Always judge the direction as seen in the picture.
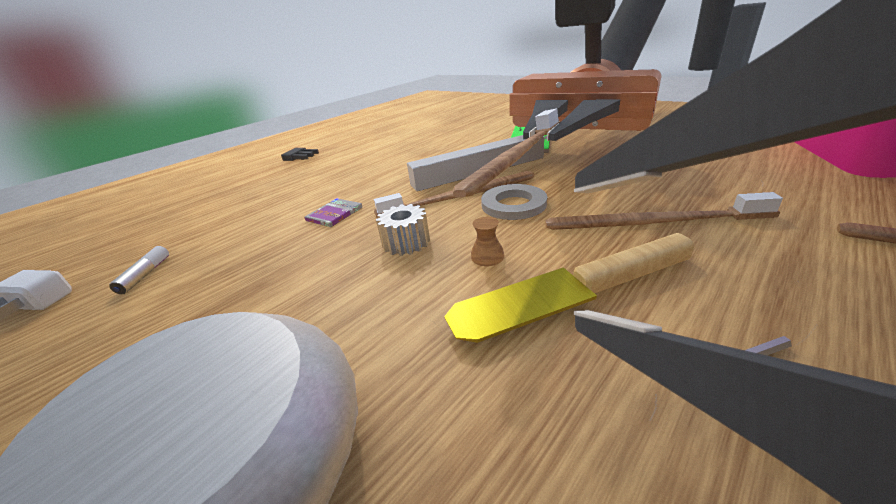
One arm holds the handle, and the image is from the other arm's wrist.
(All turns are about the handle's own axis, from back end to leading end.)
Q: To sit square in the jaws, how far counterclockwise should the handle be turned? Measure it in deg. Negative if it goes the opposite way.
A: -11
